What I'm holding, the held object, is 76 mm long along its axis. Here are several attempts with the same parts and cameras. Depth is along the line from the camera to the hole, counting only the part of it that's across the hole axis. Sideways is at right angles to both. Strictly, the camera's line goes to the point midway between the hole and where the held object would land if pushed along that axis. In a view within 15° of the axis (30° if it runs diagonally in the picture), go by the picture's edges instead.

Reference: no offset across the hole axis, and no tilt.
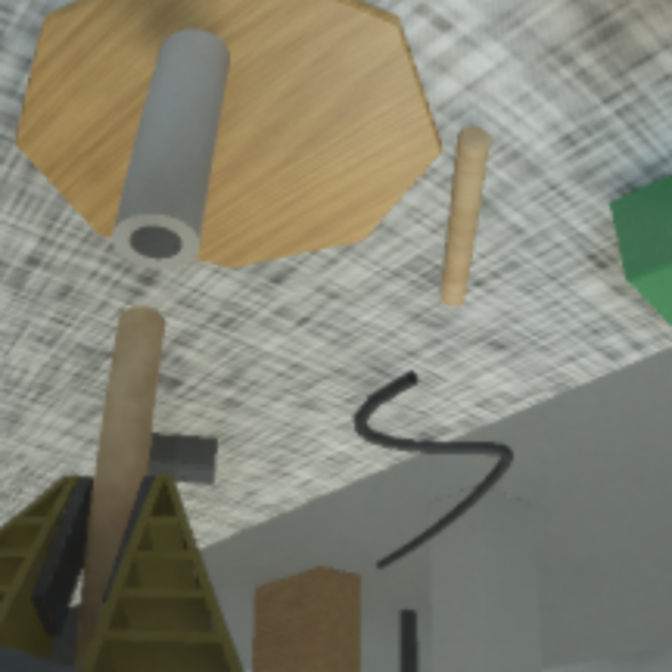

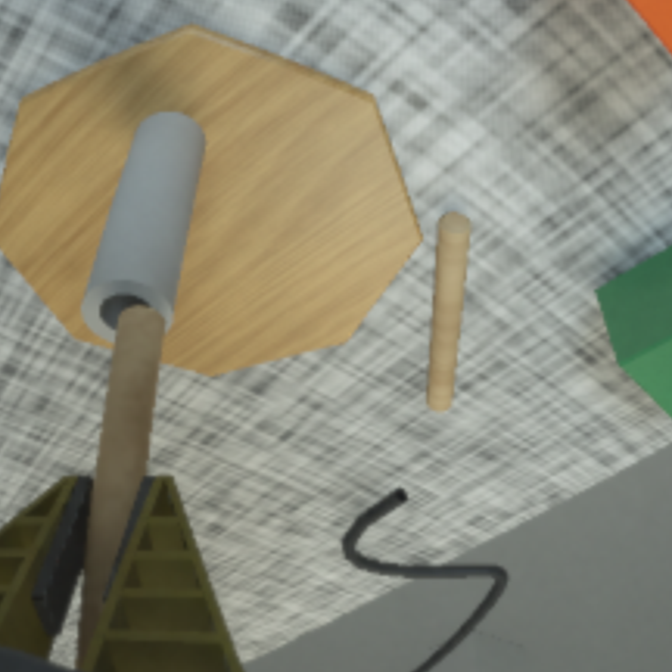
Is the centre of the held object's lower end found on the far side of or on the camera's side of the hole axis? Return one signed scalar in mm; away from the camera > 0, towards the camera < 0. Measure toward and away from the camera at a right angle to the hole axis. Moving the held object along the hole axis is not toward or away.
-1.6

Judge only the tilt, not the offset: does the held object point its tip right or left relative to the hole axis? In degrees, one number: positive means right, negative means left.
-2

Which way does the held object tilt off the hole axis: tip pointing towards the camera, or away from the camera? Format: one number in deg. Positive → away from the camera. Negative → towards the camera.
-11

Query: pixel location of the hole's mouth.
(126, 314)

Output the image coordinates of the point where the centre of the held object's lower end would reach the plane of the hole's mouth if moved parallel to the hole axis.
(144, 311)
